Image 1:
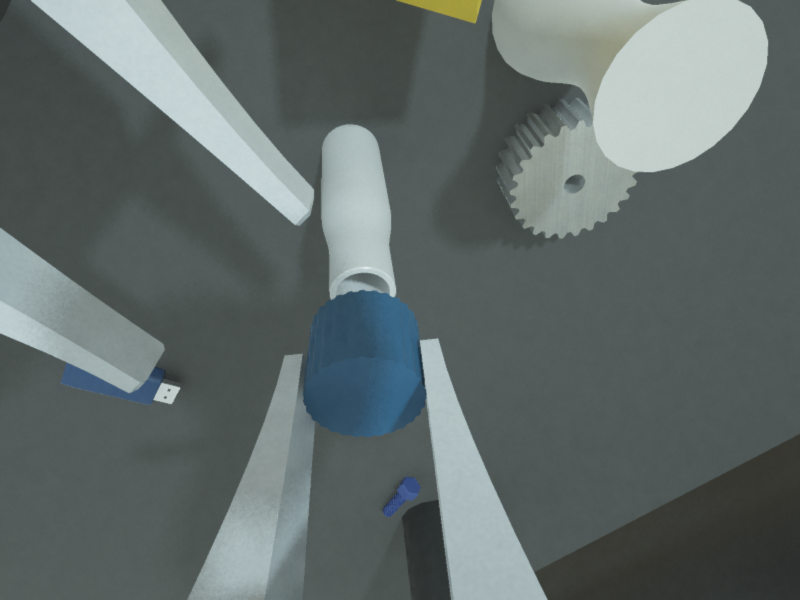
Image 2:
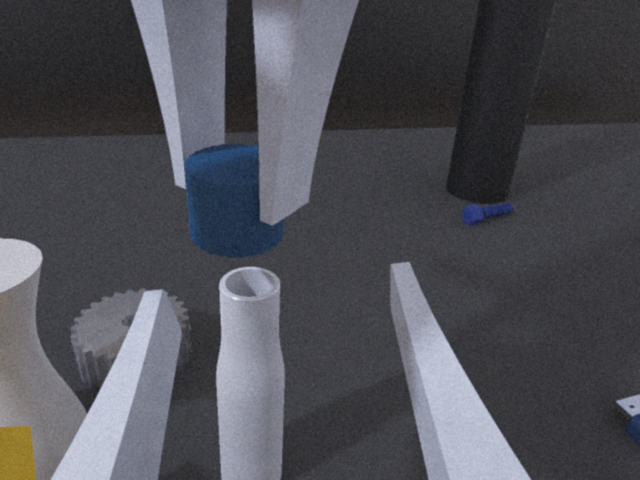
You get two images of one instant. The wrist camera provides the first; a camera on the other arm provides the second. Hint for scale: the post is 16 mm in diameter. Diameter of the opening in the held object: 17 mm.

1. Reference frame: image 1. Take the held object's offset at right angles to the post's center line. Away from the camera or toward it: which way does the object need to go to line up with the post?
away

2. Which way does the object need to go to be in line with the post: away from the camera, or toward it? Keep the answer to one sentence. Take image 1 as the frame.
It needs to go away from the camera.

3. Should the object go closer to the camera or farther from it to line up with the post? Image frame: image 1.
Farther

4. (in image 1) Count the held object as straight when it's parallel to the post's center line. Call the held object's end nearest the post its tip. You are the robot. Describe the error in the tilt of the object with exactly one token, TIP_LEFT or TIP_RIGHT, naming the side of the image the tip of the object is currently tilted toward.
TIP_RIGHT

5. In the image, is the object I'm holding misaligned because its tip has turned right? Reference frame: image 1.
Yes

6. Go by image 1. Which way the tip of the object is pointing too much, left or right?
It points too much to the right.

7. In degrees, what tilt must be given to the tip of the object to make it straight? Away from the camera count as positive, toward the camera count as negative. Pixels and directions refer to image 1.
-3°

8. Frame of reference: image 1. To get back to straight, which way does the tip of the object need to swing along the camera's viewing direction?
Toward the camera

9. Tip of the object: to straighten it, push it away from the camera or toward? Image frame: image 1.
Toward
